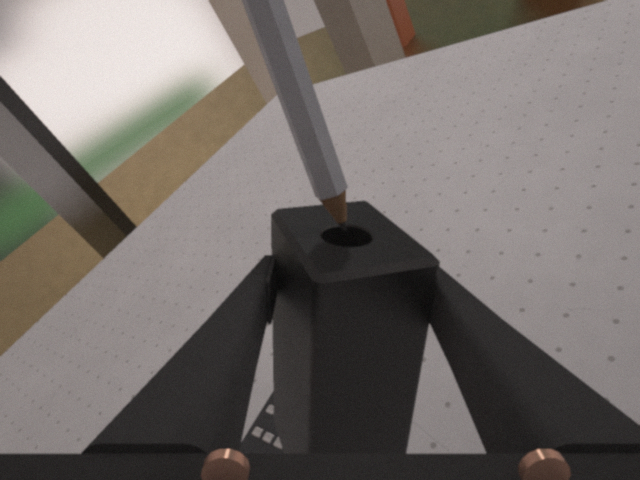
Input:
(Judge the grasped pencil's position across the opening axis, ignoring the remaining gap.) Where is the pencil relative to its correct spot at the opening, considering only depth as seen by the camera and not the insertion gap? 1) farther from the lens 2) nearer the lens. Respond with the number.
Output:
1

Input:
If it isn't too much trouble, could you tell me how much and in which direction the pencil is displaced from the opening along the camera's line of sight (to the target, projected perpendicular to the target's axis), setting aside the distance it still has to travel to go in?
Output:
2.2 mm away from the camera

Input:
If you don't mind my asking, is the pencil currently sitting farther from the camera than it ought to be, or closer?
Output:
farther

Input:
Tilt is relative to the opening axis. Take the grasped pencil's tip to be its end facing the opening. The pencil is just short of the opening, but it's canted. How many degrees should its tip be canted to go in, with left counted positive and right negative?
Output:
+22°

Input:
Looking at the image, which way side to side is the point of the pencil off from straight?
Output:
Right

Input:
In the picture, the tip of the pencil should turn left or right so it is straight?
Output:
left
